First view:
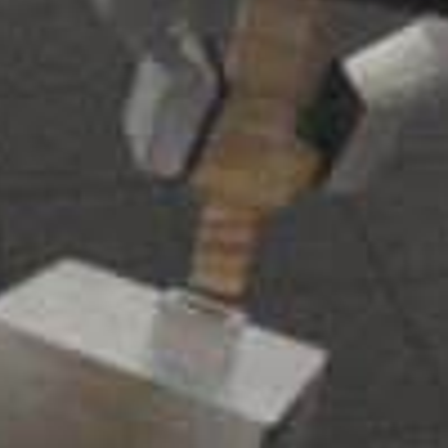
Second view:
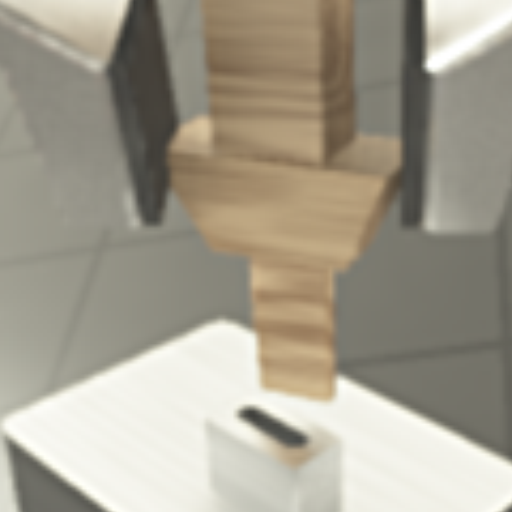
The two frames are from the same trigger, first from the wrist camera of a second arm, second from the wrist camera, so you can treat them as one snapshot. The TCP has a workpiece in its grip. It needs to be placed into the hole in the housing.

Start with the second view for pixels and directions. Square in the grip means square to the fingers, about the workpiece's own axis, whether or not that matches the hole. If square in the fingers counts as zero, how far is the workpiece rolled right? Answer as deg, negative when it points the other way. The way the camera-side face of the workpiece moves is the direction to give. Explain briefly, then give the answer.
Across its tip, its midline runs from (262, 385) to (333, 400)
Square in the fingers, that would run from (258, 393) to (336, 392)
So it's rolled about 21° left
Final answer: -21
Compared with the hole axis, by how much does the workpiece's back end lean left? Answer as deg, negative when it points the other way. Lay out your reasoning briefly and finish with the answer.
Tip at (297, 392)
30 mm back along its center line: (286, 176)
If it were straight, that would be at (290, 178)
The difference has a component of 3.7 px left
At about 8.46 px/mm, that's 3.7 / 8.46 = 0.4 mm
Its back end leans asin(0.4 / 30) = 1° that way, so its tip points right
Final answer: 1
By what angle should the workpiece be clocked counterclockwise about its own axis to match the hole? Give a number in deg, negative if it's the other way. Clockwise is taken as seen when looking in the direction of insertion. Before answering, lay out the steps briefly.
Across its tip, its midline runs from (262, 385) to (333, 400)
Matched to the hole, that would run from (270, 379) to (325, 407)
So it's rolled about 21° counterclockwise
Final answer: -21
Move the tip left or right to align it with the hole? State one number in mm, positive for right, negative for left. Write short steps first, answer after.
Tip at (297, 392), hole at (272, 426)
Gap along the axis ≈ 3.2 mm
Pushed straight in, it lands at (297, 413)
Its miss has a component of 26.2 px right
Scale that way ≈ 7.69 px/mm
Offset = 26.2 / 7.69 = 3.4 mm
Final answer: -3.4
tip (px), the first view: (215, 288)
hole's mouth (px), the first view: (203, 307)
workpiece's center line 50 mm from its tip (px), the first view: (265, 61)
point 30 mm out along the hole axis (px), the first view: (236, 173)
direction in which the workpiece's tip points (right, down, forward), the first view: [-0.21, 0.95, 0.24]
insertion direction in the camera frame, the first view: [-0.23, 0.94, 0.25]
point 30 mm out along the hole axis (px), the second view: (262, 212)
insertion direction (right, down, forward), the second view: [-0.01, 0.90, 0.43]
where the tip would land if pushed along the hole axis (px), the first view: (211, 301)
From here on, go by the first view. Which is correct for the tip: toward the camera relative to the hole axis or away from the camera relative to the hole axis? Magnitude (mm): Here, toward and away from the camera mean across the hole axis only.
away, 4.1 mm
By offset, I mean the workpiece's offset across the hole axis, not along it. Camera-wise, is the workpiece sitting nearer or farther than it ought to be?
farther
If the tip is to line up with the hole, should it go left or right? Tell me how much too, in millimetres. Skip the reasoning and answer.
left, 1.4 mm
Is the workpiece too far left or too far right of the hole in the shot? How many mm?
Right, 1.4 mm
